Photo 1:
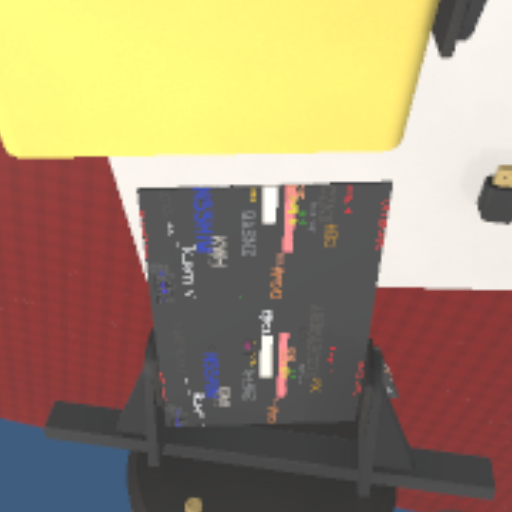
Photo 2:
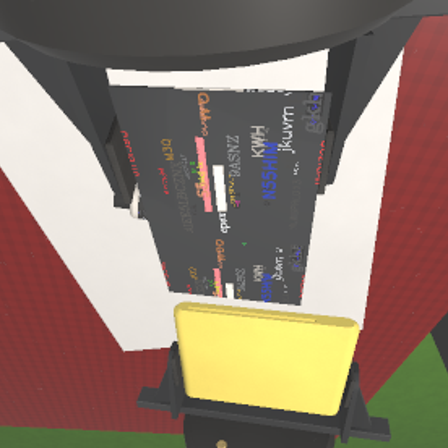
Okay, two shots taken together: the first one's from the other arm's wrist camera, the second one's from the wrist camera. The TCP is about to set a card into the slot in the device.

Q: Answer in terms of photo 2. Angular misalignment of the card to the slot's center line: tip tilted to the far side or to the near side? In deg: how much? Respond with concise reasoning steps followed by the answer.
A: If it were straight, the card would be seen about 48° from end-on
It's seen about 35° from end-on
Its back end leans 48 - 35 = 13° to the near side, so its tip points to the far side
Final answer: 13 degrees to the far side
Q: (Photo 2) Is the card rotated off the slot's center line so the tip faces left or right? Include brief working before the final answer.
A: Tip at (233, 298)
50 mm back along its center line: (225, 204)
If it were straight, that would be at (231, 185)
The difference has a component of 5.3 px left
At about 3.15 px/mm, that's 5.3 / 3.15 = 1.7 mm
Its back end leans asin(1.7 / 50) = 2° that way, so its tip points right
Final answer: right
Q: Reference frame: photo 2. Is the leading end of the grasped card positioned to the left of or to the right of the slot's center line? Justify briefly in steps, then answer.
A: Tip at (233, 298), slot at (250, 314)
Gap along the axis ≈ 10.1 mm
Pushed straight in, it lands at (233, 315)
Its miss has a component of 16.4 px left
Scale that way ≈ 2.36 px/mm
Offset = 16.4 / 2.36 = 6.9 mm
Final answer: left
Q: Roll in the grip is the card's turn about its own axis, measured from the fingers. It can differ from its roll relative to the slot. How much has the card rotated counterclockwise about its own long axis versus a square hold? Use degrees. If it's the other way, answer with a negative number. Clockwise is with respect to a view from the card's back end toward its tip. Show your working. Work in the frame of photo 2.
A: Across its tip, its midline runs from (172, 291) to (297, 304)
Square in the fingers, that would run from (170, 300) to (296, 295)
So it's rolled about 10° clockwise
Final answer: -10
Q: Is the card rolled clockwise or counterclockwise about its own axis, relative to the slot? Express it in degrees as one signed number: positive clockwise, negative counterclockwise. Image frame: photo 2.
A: 1
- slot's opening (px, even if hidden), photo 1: (232, 146)
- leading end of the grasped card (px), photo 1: (265, 185)
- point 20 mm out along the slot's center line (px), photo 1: (233, 206)
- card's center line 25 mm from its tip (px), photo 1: (263, 270)
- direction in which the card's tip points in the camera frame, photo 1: [-0.02, -0.80, -0.59]
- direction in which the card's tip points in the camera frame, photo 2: [0.05, 0.64, 0.77]
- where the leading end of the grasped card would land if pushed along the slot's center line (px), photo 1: (266, 153)
